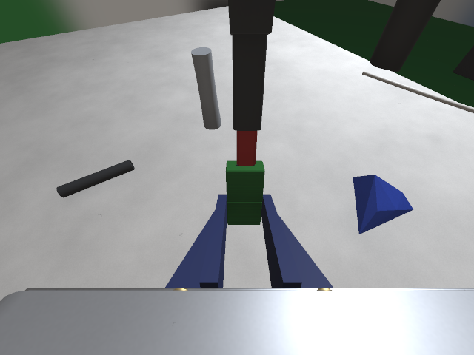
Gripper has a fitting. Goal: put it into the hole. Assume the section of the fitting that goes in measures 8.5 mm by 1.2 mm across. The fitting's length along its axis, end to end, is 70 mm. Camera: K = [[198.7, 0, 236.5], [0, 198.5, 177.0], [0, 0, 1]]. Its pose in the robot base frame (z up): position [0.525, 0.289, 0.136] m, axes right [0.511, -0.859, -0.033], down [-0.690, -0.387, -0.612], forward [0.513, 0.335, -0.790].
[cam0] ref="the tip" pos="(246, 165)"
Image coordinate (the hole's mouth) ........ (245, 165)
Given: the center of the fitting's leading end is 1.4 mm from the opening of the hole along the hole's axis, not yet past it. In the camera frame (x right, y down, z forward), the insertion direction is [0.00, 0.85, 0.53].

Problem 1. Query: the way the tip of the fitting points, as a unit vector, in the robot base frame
[-0.31, -0.15, -0.94]

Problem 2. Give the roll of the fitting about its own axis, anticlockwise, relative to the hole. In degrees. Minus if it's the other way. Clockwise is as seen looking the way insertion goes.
0

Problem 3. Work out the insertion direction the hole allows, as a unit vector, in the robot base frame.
[-0.31, -0.15, -0.94]

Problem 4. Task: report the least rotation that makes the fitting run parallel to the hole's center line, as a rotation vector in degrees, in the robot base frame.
[0, 0, 0]

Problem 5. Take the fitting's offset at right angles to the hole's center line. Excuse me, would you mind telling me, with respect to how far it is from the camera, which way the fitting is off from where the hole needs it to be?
Too near the camera

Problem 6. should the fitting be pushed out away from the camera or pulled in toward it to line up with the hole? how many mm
pushed out away from the camera, 2 mm

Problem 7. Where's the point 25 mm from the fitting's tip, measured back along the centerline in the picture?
(247, 107)

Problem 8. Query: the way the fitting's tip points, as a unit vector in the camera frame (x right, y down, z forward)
[0.00, 0.84, 0.54]

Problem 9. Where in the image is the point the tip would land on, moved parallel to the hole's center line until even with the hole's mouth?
(246, 167)
